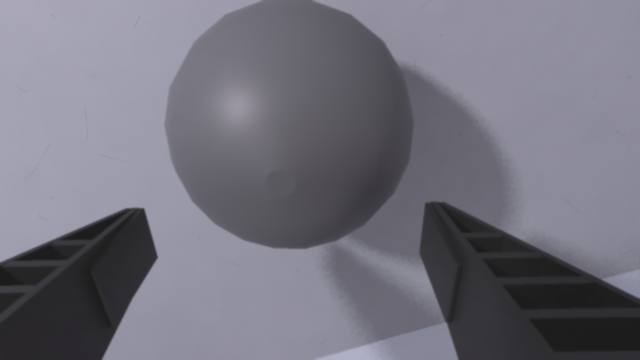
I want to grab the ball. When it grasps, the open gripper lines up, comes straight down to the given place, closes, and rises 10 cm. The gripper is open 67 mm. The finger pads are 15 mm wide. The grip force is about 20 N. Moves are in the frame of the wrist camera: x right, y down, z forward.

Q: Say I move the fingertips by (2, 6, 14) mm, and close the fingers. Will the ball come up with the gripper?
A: No

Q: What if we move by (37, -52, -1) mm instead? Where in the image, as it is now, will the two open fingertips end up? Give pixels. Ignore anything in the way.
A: (298, 22) and (572, 15)

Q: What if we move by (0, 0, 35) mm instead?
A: (198, 218) and (393, 214)

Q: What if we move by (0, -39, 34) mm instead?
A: (197, 104) and (394, 100)

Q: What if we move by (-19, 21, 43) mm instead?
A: (155, 272) and (337, 269)

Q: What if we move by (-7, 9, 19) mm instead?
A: (158, 254) and (380, 250)
